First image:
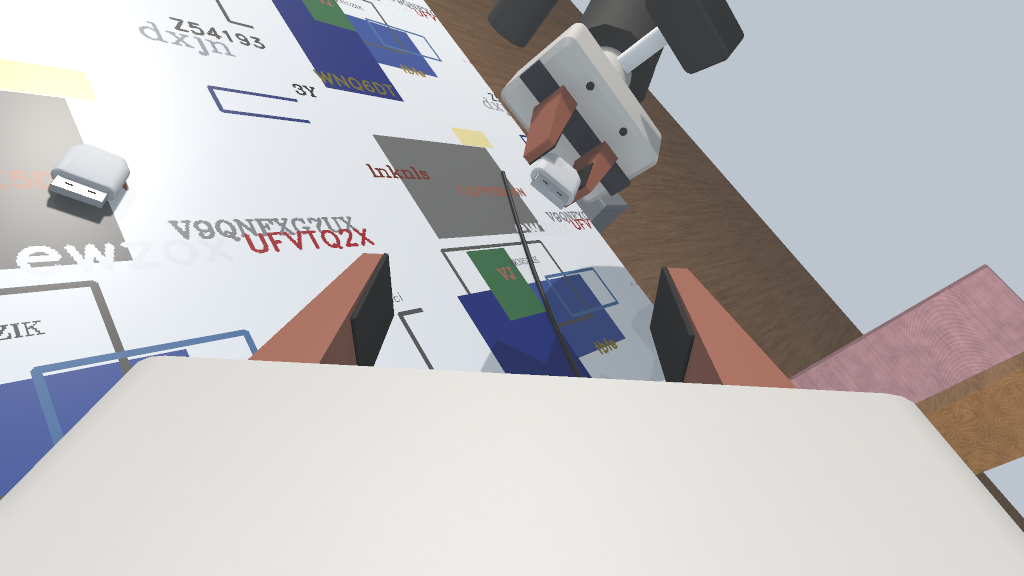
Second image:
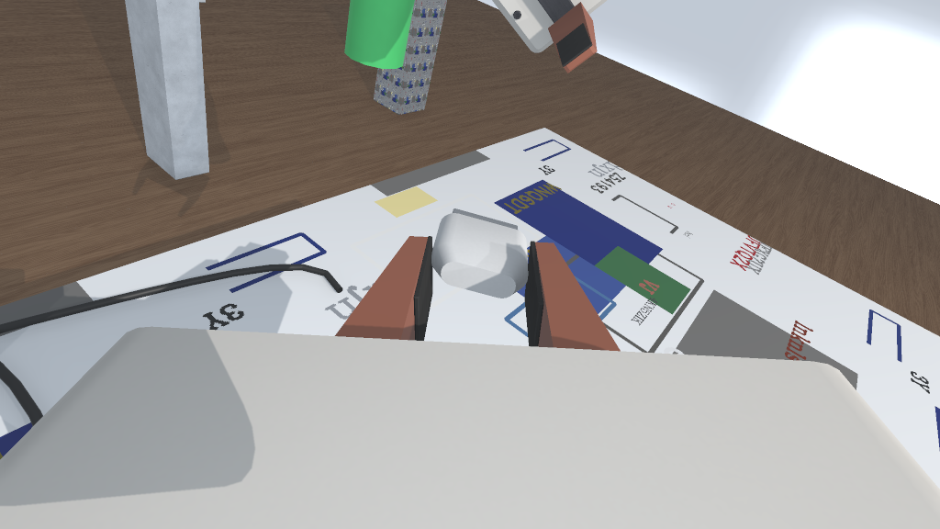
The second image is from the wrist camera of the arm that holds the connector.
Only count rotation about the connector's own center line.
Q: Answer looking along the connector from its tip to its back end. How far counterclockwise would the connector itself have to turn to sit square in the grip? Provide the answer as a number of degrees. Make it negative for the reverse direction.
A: -13.2
